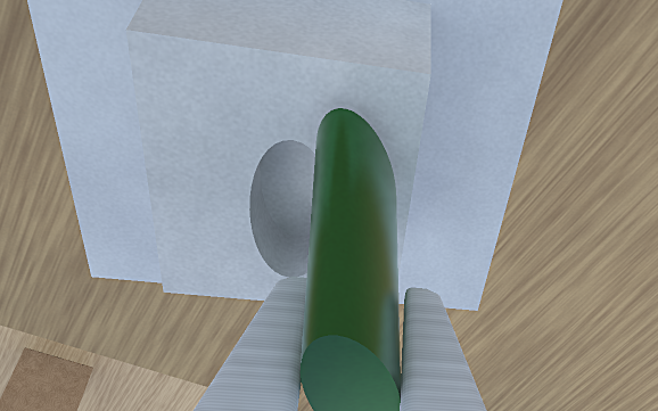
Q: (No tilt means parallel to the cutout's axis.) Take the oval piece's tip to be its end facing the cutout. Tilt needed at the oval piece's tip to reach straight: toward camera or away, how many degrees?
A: Away, 6°

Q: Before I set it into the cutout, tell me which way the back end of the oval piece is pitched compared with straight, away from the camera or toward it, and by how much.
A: Away from the camera by 6°

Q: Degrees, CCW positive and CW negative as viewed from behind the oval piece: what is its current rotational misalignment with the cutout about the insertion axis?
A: 15°

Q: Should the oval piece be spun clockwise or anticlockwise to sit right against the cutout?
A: clockwise

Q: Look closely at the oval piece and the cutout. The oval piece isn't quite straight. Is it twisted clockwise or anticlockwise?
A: anticlockwise

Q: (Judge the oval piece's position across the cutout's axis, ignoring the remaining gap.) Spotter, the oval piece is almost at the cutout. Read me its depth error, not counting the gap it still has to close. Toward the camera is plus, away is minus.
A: +11.1 mm

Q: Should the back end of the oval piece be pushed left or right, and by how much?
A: Left, 4°

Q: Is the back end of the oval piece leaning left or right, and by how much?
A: Right, 4°

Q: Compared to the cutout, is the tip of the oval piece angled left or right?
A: Left.

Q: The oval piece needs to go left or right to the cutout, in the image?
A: Left

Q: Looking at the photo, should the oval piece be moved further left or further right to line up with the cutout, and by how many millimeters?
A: Further left, 9.3 mm

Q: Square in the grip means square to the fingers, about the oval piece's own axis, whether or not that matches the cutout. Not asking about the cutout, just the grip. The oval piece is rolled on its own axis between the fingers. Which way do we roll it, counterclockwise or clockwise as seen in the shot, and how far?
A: Clockwise, 15°
